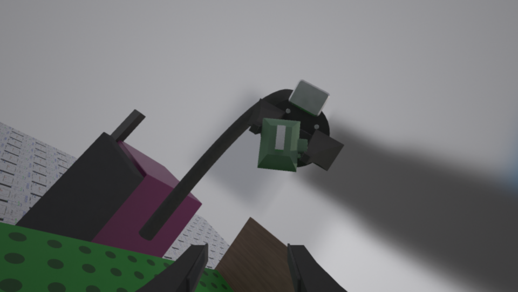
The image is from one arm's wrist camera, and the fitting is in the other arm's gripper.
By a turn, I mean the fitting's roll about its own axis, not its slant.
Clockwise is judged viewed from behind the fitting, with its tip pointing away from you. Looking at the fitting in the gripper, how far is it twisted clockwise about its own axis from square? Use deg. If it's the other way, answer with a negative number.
25

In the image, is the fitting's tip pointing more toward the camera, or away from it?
Toward
